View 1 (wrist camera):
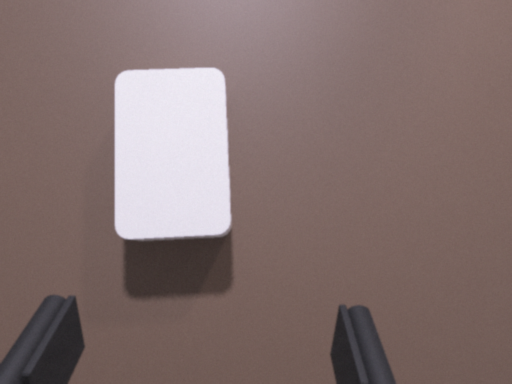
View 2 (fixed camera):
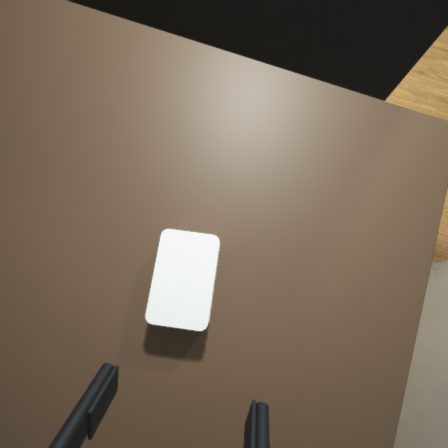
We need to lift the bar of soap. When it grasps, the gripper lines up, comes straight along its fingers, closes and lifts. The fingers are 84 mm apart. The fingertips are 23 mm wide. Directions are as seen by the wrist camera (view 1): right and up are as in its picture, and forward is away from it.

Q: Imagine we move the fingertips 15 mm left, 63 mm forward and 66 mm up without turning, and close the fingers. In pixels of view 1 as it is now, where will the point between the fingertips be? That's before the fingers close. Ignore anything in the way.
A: (192, 148)

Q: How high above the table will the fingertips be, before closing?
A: 14 mm

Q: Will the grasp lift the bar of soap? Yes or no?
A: Yes

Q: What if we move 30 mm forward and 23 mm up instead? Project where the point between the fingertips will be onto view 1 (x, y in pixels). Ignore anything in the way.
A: (216, 244)

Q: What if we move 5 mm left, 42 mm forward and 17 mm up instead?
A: (208, 254)

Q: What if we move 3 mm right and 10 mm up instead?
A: (217, 297)
